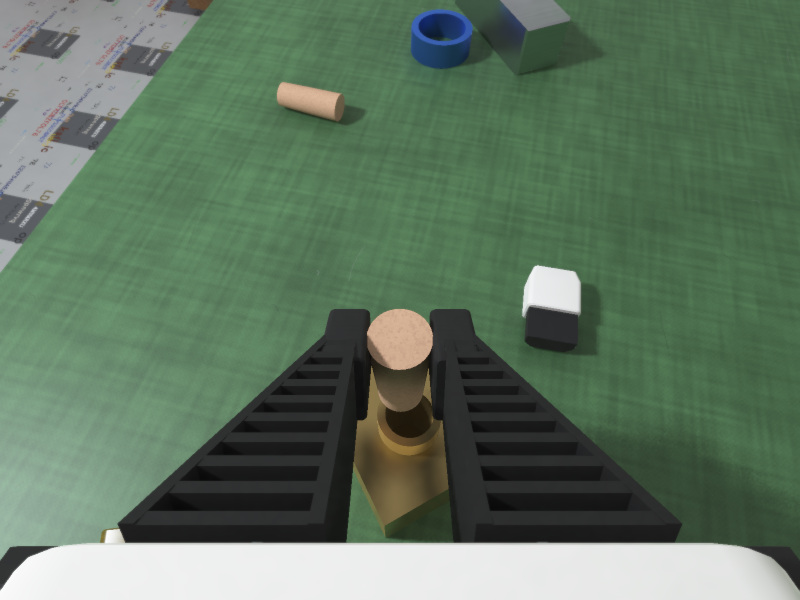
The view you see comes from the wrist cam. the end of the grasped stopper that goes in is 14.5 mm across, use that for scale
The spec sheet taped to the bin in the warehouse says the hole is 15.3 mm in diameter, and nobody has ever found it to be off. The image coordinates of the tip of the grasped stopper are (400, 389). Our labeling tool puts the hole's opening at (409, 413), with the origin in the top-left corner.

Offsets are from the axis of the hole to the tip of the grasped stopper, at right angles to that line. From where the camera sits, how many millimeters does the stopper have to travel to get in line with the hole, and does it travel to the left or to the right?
3.1 mm, to the right
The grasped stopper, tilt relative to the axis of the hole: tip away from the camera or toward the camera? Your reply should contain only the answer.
Away
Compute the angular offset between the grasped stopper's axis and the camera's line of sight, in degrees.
19
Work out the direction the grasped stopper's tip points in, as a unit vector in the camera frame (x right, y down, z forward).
[0.01, 0.48, 0.88]
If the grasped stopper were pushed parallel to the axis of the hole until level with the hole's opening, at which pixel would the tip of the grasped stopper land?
(400, 403)
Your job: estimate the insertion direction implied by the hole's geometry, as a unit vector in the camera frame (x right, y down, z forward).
[-0.01, 0.50, 0.86]
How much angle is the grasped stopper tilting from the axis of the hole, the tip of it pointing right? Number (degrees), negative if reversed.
1
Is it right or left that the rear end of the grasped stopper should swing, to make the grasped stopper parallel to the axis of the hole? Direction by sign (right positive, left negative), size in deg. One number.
1
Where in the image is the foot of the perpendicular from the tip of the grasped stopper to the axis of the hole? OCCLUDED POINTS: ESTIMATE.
(410, 400)
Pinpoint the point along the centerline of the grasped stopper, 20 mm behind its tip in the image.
(400, 364)
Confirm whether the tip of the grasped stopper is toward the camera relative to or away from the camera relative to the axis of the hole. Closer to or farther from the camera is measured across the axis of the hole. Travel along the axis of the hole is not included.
Away
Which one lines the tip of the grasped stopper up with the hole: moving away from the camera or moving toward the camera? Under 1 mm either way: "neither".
Toward
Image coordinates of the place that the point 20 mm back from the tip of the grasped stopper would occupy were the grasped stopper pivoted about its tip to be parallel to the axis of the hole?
(401, 362)
